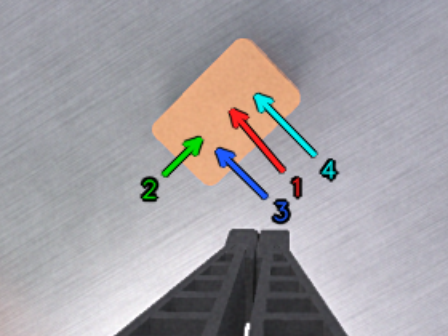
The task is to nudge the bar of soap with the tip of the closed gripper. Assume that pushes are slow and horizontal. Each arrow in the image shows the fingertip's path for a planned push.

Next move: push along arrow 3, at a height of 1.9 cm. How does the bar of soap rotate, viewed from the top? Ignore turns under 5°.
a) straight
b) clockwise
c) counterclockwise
b
